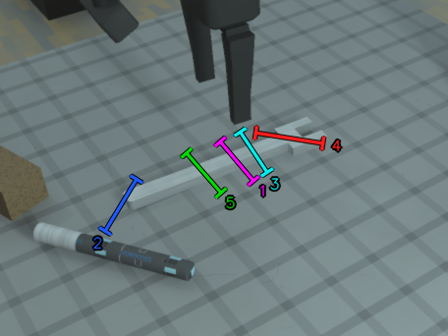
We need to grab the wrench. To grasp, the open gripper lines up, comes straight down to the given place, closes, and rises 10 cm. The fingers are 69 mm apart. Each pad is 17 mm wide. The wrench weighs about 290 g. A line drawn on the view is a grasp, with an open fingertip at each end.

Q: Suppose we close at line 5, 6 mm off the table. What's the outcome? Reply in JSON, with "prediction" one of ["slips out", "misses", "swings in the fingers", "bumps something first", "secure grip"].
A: {"prediction": "secure grip"}
